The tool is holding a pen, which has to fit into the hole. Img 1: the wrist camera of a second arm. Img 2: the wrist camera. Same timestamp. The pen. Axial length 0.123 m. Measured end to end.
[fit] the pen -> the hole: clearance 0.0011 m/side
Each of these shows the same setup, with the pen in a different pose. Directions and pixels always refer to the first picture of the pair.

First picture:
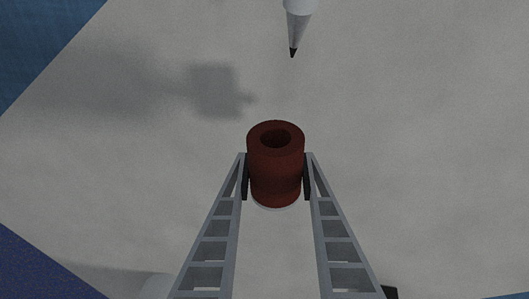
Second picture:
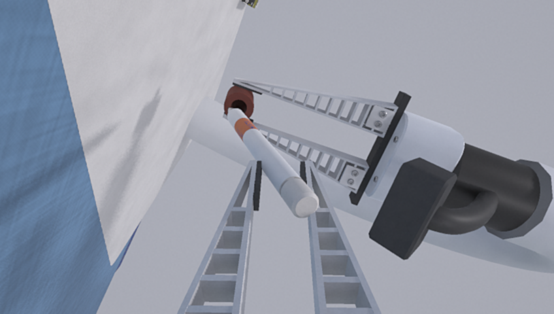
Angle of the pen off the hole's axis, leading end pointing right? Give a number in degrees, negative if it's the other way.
-5
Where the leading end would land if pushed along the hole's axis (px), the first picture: [289, 125]
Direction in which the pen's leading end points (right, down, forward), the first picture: [-0.05, 0.52, 0.85]

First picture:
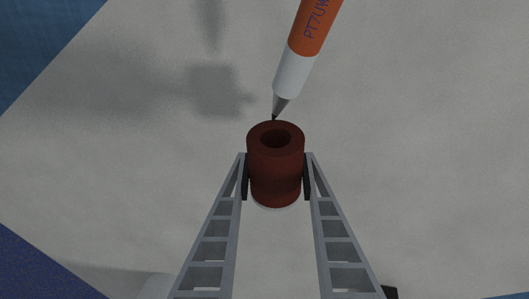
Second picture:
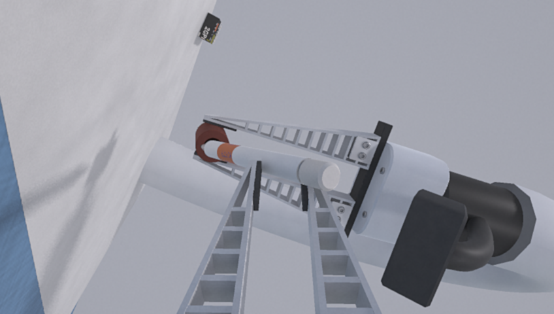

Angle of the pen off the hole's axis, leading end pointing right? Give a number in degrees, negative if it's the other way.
-14
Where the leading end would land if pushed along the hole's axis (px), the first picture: [272, 124]
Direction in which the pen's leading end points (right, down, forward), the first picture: [-0.21, 0.49, 0.85]
